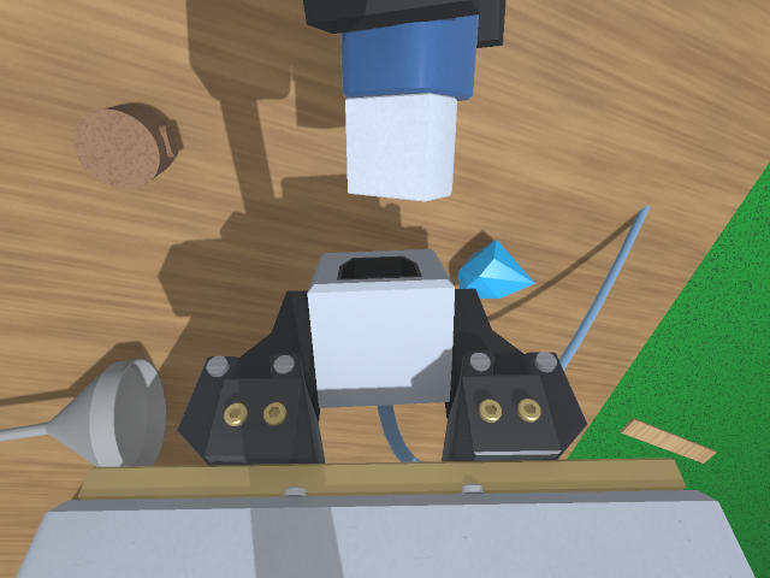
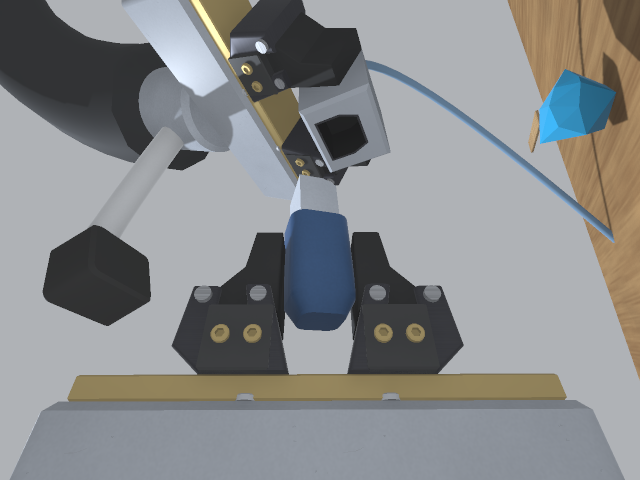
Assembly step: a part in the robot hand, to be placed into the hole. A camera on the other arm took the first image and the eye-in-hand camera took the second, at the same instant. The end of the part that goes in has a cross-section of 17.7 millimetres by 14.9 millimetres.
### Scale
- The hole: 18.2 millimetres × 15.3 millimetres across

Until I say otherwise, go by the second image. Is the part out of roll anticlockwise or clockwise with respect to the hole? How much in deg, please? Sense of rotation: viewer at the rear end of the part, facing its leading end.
39 degrees clockwise
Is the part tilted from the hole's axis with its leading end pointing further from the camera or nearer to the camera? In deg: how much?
1 degree nearer
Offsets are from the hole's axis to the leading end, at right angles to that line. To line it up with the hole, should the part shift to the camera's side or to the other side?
the camera's side
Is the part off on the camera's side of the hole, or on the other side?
the other side
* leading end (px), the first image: [406, 193]
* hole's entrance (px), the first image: [378, 267]
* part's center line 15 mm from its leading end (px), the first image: [408, 111]
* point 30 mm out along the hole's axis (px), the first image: [374, 140]
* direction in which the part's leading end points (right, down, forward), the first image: [0.00, 0.94, 0.34]
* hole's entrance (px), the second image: [343, 136]
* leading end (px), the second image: [313, 193]
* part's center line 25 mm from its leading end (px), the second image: [316, 245]
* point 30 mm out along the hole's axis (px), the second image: [349, 188]
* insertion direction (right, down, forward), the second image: [-0.02, -0.79, 0.61]
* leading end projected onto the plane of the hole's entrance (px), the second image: [312, 159]
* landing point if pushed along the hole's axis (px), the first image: [407, 289]
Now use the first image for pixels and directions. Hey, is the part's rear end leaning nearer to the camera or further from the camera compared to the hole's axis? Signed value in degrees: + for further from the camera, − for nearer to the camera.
1
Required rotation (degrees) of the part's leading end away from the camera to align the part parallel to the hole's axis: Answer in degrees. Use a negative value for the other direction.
1
